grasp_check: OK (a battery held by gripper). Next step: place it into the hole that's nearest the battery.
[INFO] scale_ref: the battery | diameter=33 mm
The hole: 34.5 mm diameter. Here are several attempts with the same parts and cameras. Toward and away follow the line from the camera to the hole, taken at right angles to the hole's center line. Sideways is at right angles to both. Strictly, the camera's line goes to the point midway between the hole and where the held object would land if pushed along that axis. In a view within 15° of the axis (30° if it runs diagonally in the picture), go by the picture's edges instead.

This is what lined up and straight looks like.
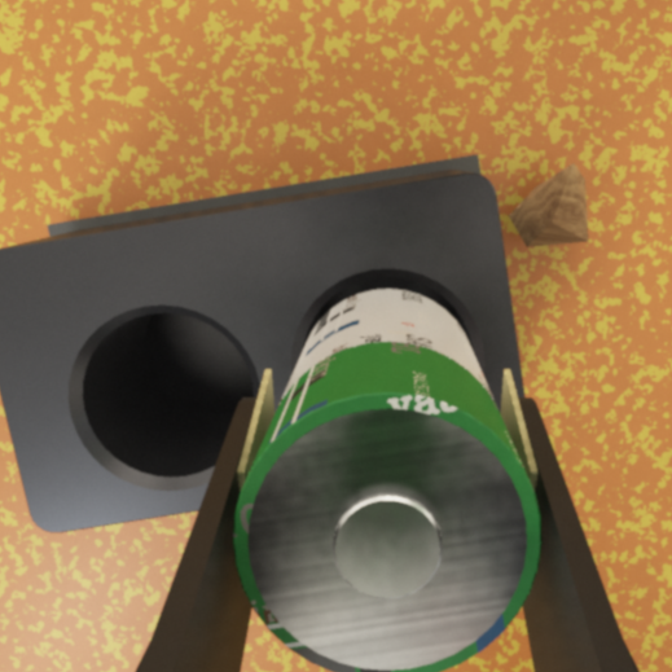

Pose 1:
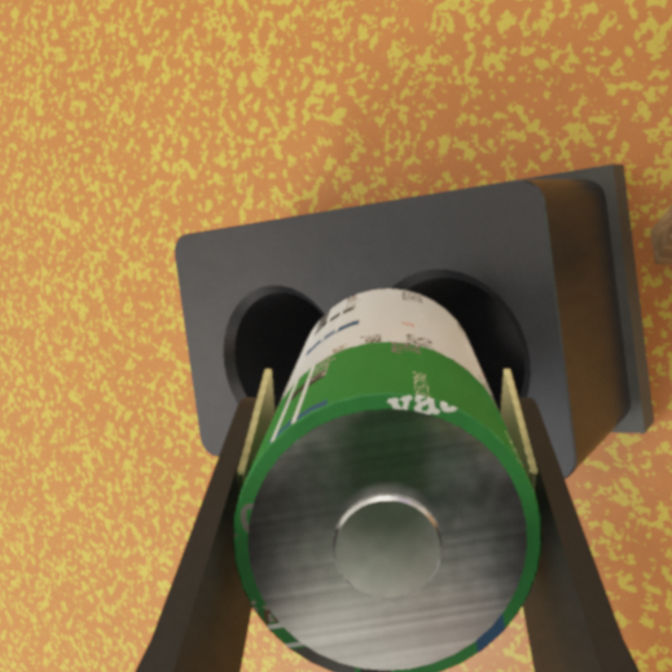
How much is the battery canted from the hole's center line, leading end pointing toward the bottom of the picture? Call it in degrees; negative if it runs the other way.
-15.9

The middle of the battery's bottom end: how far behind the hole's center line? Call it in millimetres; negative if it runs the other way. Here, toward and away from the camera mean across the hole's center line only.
+1.4

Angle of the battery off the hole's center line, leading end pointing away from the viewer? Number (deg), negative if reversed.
+28.6

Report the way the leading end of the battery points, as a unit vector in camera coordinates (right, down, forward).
[-0.01, -0.14, 0.99]

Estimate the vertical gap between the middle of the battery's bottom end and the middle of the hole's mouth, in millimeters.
18.3 mm

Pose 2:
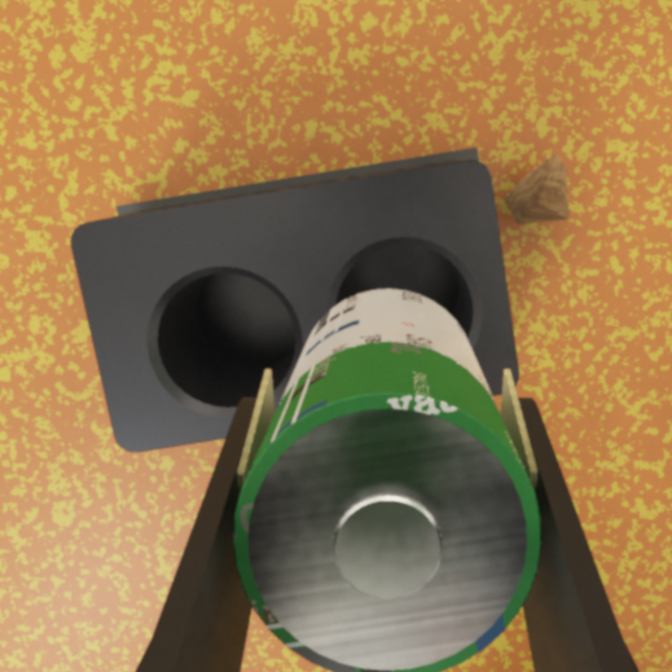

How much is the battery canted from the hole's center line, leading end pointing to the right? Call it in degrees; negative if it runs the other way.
0.0

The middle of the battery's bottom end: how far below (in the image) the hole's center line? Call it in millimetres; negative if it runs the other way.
+2.3

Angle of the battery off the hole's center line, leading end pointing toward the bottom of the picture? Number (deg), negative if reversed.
0.0

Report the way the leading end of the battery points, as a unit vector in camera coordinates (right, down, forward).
[-0.01, -0.14, 0.99]

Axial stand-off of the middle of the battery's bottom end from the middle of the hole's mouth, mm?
Hard to tell from nearly end-on: roughly 37 to 56 mm. A look from the side would help.
